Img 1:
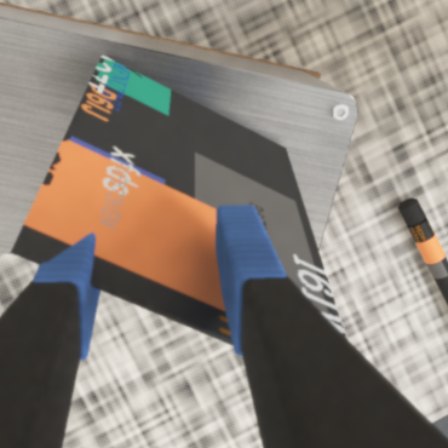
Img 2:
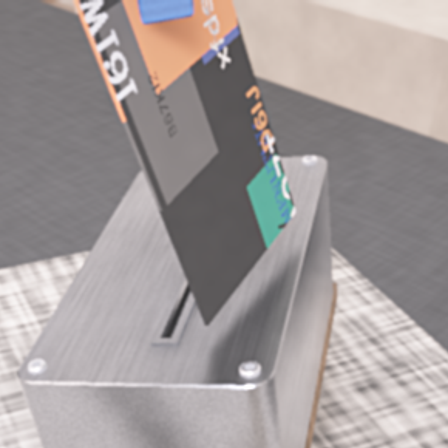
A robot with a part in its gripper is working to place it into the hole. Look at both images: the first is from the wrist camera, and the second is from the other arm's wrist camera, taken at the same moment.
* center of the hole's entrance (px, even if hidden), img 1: [179, 163]
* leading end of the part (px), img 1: [196, 104]
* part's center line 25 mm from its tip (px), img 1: [196, 143]
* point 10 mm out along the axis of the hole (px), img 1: [180, 173]
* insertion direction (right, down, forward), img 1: [-0.05, -0.26, 0.96]
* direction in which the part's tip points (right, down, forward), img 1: [0.00, -0.44, 0.90]
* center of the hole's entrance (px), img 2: [191, 277]
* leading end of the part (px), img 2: [254, 265]
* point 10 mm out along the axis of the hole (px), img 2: [185, 244]
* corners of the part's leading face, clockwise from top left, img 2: [291, 215], [294, 215], [211, 323], [207, 323]
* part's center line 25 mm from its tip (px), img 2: [223, 176]
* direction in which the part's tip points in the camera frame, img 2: [0.36, 0.76, 0.54]
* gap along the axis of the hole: 3.6 mm
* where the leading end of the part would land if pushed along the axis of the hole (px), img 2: [255, 277]
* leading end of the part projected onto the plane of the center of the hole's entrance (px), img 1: [195, 101]
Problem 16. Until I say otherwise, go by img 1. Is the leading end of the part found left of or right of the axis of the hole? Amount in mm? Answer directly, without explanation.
4.3 mm right
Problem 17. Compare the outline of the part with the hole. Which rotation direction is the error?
Clockwise
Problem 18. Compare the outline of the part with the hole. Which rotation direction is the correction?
Counterclockwise
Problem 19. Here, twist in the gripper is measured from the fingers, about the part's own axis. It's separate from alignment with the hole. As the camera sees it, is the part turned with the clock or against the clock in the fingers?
with
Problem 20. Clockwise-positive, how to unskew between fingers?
-27°
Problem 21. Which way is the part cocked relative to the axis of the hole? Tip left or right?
right
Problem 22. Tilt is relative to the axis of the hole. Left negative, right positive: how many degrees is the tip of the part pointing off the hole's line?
3°
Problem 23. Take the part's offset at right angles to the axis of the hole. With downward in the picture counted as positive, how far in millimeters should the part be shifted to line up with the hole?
+16.9 mm
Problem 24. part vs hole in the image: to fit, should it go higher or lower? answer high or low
low
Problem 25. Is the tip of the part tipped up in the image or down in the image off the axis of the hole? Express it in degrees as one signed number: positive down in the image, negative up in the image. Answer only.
-11
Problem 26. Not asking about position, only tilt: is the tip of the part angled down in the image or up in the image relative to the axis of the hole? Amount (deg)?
11° up
